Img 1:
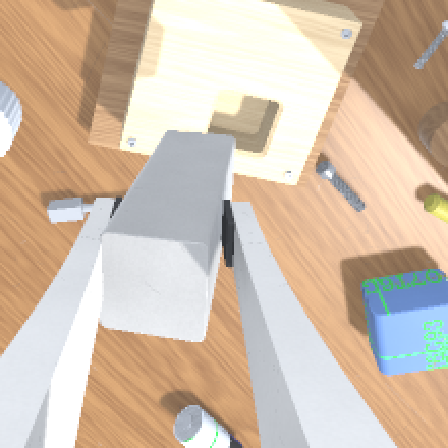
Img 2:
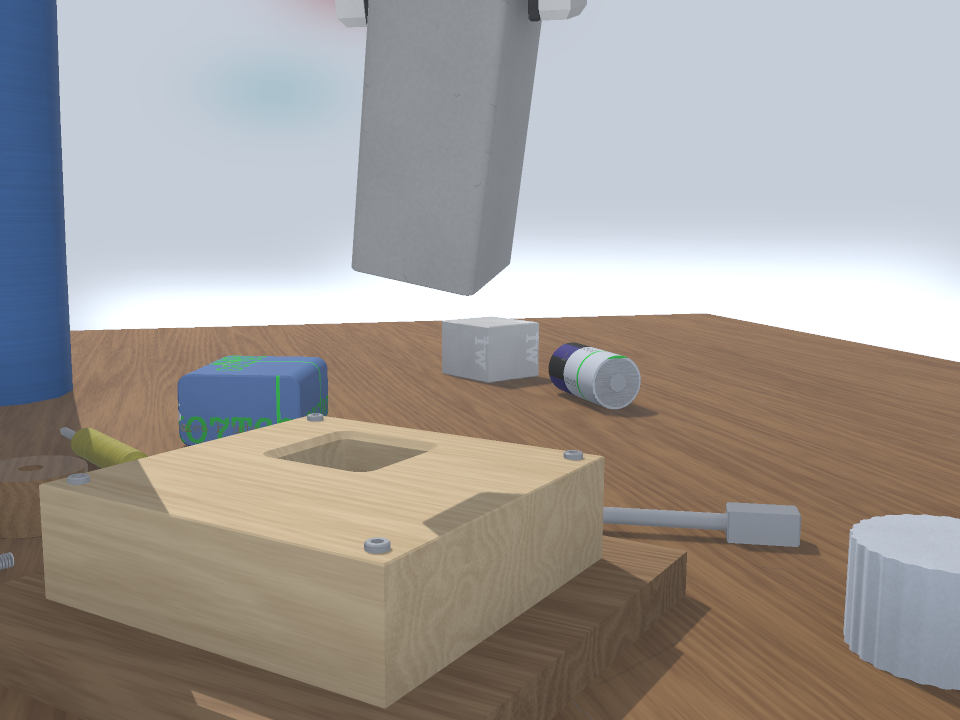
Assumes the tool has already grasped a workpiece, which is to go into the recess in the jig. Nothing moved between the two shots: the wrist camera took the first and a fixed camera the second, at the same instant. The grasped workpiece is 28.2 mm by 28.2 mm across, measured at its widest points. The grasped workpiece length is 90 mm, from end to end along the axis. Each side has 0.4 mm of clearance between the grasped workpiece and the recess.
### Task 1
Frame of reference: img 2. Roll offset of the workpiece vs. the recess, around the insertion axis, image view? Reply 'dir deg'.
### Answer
ccw 13.0

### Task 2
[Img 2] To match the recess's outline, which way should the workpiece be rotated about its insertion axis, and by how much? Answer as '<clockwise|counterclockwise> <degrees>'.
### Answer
clockwise 13.0

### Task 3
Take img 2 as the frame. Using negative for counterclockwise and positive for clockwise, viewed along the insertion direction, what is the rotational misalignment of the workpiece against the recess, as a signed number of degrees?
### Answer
-13.0°

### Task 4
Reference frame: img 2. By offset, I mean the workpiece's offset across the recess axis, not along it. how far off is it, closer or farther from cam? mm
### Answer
closer, 13.9 mm

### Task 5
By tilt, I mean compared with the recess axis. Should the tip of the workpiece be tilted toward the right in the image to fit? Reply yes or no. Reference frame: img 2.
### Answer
yes

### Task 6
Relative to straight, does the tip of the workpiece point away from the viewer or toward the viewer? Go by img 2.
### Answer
away

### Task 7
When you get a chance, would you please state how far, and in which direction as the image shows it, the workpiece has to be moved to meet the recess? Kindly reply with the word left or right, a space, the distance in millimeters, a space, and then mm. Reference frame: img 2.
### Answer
left 18.7 mm

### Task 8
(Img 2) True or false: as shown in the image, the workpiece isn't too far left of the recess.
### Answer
True
